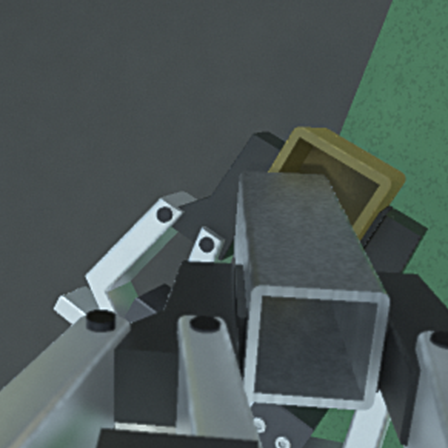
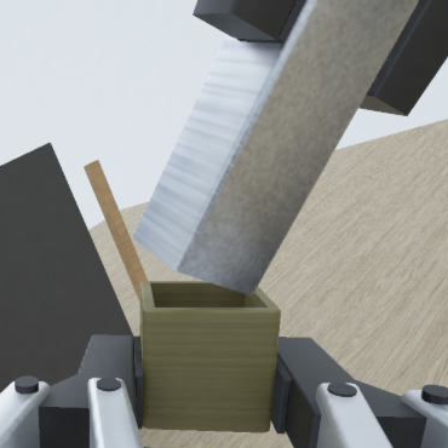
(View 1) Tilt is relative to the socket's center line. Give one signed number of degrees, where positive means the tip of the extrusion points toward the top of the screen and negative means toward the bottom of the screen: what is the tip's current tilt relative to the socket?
19

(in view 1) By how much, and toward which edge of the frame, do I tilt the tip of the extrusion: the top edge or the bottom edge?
19° toward the bottom edge

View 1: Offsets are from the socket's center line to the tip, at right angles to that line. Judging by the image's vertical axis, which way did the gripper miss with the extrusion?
Down

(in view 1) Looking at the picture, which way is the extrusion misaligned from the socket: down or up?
Down

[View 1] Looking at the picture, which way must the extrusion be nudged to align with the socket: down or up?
Up

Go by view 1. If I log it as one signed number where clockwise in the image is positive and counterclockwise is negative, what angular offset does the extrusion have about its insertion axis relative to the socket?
-25°

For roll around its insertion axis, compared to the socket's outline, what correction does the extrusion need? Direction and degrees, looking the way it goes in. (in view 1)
Clockwise 25°

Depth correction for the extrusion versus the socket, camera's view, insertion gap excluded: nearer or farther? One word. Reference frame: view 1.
nearer

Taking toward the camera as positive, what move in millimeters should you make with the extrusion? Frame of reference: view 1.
7 mm

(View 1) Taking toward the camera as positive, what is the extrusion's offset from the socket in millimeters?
-7 mm

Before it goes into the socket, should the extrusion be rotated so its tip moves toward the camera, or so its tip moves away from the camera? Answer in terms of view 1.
It should be rotated so its tip moves toward the camera.

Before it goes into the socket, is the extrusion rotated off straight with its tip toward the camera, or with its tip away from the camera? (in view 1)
It's rotated with its tip away from the camera.
